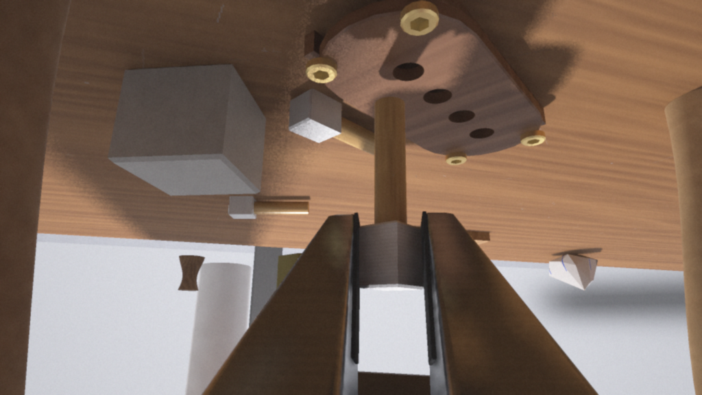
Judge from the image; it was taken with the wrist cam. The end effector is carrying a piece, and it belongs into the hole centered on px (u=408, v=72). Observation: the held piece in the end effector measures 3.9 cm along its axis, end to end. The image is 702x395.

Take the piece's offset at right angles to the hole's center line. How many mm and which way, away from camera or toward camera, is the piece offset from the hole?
2.5 mm away from the camera.
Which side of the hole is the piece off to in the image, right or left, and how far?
Left, 4.2 mm
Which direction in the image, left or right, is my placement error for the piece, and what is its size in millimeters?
Left, 4.2 mm
